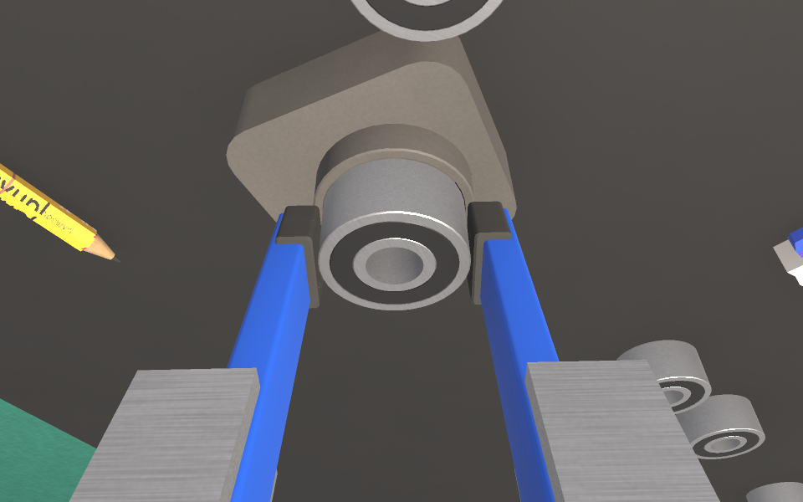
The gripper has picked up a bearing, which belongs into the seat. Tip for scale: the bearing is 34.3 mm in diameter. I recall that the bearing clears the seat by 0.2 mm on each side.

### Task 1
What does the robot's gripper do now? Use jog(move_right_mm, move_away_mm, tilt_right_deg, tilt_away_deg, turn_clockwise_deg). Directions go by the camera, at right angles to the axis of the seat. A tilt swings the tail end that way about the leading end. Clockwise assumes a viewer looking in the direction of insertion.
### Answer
jog(0.0, 0.0, 0, 0, 0)
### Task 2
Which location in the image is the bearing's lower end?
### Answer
(394, 213)
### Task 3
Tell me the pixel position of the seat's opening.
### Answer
(394, 212)
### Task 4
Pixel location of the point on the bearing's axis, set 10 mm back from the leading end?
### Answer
(394, 244)
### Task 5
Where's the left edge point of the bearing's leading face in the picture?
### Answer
(323, 213)
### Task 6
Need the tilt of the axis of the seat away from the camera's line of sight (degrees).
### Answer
45°
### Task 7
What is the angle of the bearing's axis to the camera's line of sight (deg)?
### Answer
45°
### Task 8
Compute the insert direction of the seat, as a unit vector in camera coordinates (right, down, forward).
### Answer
[-0.01, -0.75, 0.66]
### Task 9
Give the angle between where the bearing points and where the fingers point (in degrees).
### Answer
17°
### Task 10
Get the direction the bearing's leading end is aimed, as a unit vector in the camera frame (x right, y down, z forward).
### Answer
[-0.01, -0.75, 0.66]
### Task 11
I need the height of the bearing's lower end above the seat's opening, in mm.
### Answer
0.2 mm
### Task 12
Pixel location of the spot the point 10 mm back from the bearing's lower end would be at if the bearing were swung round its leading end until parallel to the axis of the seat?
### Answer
(394, 244)
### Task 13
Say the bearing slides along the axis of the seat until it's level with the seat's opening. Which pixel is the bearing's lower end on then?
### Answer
(394, 212)
